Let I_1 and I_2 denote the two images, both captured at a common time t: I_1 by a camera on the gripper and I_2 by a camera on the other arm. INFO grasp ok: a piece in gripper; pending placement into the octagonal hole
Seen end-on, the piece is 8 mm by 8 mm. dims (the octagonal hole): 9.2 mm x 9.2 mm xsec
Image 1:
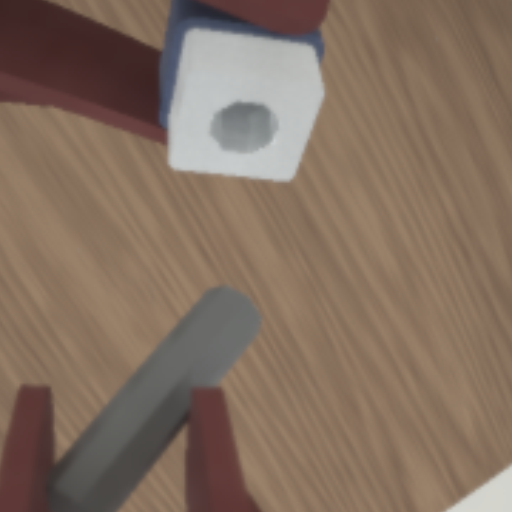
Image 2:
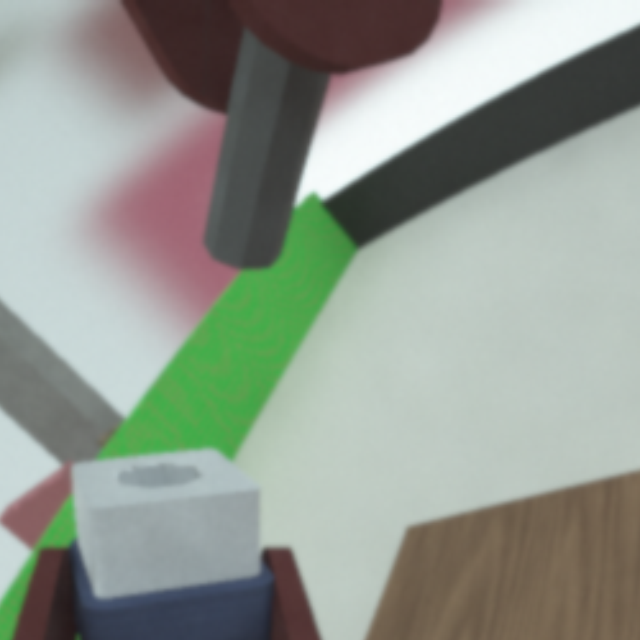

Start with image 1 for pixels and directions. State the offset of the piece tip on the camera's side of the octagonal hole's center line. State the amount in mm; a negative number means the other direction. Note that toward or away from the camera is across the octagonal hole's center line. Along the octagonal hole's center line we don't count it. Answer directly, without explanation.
-9.0

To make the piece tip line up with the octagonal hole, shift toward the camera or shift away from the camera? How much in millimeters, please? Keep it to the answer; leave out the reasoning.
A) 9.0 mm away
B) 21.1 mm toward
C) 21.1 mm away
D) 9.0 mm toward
D

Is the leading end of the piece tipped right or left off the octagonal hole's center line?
Right

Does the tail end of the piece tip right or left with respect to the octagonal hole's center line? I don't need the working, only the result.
Left

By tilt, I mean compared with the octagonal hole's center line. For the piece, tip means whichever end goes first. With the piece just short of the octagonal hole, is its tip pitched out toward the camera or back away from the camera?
Back away from the camera

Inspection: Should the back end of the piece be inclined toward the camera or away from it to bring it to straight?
The back end should be inclined 11° away from the camera.

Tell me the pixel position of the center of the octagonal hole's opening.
[244, 128]

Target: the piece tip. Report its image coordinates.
[234, 309]

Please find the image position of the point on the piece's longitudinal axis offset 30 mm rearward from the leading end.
[93, 479]

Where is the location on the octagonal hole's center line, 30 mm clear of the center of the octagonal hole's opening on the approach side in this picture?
[261, 297]

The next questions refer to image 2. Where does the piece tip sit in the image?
[241, 251]

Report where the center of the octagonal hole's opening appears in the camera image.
[159, 474]

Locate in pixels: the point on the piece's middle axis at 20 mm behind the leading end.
[281, 82]

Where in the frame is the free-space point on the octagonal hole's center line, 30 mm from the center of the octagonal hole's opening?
[151, 204]

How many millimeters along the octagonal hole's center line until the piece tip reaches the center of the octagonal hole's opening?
24.8 mm

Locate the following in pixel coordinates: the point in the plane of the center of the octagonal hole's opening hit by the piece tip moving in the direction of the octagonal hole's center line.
[242, 468]

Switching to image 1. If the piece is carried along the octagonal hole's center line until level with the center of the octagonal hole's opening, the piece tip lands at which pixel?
[224, 176]
